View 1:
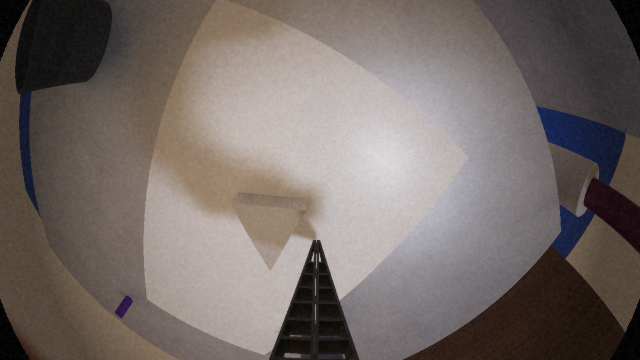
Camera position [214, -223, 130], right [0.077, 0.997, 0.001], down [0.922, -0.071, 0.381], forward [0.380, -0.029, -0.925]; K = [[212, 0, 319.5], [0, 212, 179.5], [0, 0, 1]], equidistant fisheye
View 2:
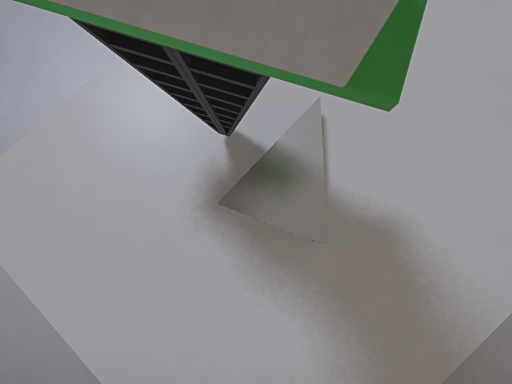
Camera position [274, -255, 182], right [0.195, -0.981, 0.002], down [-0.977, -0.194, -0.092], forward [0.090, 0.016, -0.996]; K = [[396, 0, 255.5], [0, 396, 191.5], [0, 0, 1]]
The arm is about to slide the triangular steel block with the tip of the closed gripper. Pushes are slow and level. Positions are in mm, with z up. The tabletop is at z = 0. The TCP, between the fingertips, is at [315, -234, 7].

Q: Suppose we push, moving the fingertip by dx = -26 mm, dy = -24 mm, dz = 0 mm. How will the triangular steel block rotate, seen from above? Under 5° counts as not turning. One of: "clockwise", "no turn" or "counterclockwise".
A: counterclockwise
